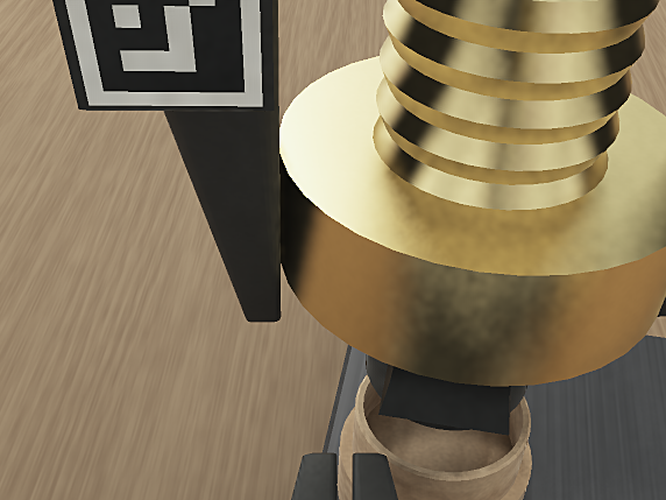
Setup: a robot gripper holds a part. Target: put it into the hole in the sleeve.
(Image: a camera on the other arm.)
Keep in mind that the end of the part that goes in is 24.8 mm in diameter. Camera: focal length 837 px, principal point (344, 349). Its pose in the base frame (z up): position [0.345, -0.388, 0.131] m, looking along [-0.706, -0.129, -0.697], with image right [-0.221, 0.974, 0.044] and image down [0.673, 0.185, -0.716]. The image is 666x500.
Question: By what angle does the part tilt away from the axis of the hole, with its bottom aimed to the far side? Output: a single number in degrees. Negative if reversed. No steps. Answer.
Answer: 0
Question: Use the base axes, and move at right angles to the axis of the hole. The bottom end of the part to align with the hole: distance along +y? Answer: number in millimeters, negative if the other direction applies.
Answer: 0.7
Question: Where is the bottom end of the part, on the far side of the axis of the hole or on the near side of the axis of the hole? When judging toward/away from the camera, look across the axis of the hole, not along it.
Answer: Far side
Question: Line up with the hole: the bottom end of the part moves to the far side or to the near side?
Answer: Near side
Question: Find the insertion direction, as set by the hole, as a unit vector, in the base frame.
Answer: [0.00, 0.00, -1.00]
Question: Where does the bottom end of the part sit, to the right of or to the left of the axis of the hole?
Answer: Left
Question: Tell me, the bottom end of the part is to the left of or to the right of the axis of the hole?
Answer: Left
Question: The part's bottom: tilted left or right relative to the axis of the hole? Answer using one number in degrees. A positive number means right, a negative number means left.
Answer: 0
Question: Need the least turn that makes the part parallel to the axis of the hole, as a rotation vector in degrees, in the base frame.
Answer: [0, 0, 0]
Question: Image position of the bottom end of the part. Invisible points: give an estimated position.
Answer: (445, 371)
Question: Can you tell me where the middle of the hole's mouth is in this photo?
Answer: (443, 407)
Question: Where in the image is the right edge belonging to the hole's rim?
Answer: (523, 423)
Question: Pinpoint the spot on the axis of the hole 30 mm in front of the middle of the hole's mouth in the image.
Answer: (472, 255)
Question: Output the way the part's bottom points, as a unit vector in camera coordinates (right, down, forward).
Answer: [-0.05, 0.72, 0.70]
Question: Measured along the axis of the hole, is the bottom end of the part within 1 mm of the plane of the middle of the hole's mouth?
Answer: No
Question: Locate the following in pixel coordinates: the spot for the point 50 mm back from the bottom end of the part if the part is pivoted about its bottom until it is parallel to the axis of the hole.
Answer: (503, 59)
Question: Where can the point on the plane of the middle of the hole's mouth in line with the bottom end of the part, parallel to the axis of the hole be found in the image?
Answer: (440, 397)
